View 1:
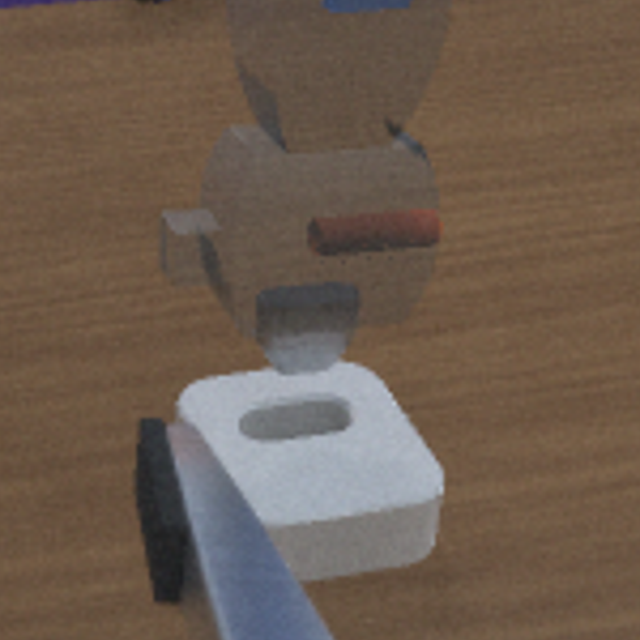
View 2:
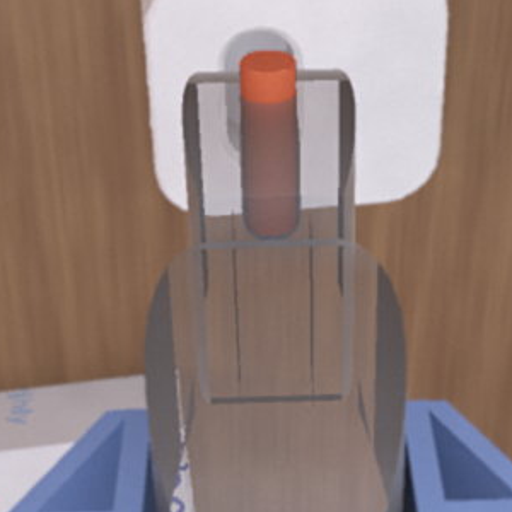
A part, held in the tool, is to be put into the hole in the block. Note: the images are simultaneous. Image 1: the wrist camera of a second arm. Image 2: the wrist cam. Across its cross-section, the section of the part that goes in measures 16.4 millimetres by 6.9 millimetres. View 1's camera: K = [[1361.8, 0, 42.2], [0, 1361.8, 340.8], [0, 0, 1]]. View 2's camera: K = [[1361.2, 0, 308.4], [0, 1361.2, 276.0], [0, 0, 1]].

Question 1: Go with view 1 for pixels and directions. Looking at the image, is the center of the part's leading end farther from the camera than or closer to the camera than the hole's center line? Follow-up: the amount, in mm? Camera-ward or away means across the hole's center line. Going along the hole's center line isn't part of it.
0.3 mm farther
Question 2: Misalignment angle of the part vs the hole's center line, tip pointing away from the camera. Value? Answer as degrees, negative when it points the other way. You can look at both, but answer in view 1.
-6.4
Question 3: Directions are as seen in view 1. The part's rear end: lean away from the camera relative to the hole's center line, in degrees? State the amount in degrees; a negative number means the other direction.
+6.4
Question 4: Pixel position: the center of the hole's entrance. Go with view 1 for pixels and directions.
(294, 416)
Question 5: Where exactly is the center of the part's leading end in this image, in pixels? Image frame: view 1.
(302, 367)
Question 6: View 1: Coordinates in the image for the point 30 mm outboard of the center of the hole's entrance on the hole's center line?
(308, 256)
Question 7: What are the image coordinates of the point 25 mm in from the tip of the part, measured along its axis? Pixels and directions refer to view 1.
(315, 221)
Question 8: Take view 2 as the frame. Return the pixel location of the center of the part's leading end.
(269, 130)
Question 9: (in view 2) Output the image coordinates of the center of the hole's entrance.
(261, 99)
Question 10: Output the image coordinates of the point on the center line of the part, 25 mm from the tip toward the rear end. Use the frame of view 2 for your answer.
(272, 235)
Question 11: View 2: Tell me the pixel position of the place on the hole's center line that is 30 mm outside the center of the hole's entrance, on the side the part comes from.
(291, 225)
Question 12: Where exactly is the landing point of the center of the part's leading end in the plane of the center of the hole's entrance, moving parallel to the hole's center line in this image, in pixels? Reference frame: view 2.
(260, 95)
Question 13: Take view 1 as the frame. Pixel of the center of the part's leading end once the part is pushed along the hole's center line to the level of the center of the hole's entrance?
(298, 415)
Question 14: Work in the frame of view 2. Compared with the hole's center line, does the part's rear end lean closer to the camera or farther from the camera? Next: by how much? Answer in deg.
3.5° closer
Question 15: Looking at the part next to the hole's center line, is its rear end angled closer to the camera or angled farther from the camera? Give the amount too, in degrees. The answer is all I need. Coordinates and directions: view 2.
3.5° closer
